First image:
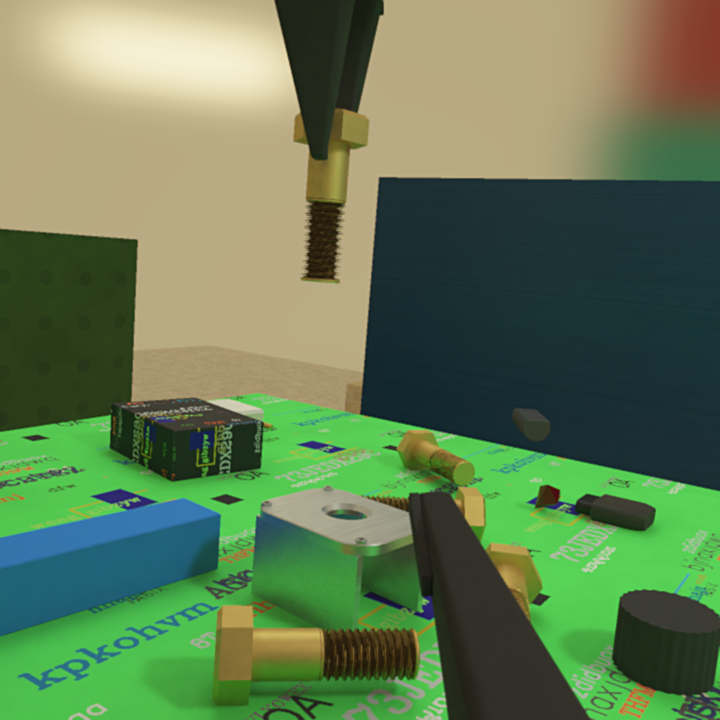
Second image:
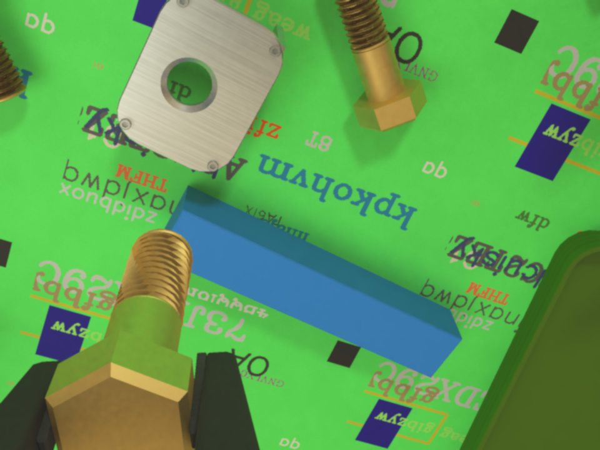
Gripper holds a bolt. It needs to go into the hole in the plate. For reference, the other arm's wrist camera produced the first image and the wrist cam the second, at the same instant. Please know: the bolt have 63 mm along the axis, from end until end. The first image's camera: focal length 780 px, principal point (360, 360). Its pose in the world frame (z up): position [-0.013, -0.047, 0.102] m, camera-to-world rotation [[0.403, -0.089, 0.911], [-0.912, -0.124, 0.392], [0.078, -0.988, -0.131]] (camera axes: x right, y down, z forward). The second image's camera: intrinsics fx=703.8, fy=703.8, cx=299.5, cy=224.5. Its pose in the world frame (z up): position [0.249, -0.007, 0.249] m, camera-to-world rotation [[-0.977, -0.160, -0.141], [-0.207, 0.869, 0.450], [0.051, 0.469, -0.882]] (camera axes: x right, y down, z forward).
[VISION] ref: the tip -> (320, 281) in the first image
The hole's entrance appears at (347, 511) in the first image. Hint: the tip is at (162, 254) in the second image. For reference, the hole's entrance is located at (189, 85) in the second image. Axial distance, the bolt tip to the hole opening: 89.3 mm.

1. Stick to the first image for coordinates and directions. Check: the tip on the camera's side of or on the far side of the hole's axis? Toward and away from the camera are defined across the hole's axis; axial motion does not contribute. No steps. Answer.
Far side
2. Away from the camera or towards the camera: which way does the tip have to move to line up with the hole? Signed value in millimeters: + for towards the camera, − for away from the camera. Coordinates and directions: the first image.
+4.2
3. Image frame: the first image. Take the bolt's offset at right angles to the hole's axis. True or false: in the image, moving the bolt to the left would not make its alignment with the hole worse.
False
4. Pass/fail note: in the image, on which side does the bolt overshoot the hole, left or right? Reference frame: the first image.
Left
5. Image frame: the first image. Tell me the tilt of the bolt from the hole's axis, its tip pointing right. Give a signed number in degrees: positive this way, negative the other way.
0
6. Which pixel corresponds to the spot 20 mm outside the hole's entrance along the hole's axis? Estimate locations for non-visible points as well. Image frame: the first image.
(350, 462)
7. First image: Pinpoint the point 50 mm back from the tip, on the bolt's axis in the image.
(329, 148)
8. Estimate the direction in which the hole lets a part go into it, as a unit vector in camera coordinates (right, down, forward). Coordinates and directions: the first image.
[-0.08, 0.99, 0.13]
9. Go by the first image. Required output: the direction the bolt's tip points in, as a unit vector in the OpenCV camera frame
[-0.08, 0.99, 0.13]
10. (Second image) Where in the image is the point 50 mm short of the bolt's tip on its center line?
(131, 383)
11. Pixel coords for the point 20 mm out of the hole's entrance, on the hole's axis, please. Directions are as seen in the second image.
(183, 103)
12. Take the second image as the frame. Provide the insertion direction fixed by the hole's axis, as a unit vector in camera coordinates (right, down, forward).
[-0.05, -0.47, 0.88]
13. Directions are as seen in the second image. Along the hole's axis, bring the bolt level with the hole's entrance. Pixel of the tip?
(192, 132)
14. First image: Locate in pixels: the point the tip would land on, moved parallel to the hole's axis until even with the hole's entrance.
(304, 504)
